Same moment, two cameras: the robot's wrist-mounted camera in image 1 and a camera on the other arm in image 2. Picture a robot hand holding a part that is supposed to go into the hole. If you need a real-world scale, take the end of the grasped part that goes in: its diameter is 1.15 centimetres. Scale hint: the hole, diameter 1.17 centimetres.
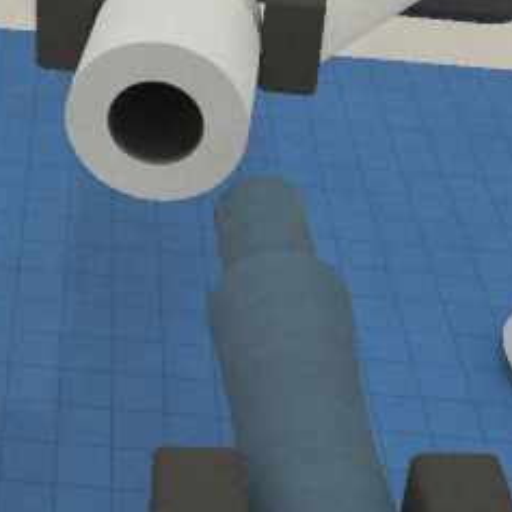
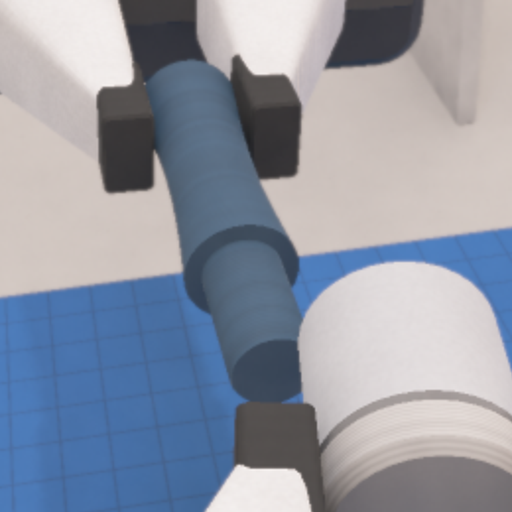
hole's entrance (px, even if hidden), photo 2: (397, 340)
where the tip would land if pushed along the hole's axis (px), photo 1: (260, 193)
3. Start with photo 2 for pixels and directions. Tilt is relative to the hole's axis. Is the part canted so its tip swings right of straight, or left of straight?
Right
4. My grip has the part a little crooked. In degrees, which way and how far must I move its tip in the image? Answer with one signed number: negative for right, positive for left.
9.9°
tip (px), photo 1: (258, 210)
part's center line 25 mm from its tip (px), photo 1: (283, 335)
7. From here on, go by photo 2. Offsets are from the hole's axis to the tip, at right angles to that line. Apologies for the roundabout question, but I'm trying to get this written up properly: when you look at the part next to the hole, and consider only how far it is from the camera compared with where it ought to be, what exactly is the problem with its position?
It's too far from the camera
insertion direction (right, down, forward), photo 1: [0.20, -0.50, 0.84]
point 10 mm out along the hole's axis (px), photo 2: (386, 288)
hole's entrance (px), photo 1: (155, 123)
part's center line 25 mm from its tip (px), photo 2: (235, 252)
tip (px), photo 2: (274, 372)
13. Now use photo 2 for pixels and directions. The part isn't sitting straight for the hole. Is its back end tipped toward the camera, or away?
Toward
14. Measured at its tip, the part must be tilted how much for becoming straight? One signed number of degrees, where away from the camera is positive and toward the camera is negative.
-2.5°
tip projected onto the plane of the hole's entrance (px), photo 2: (275, 394)
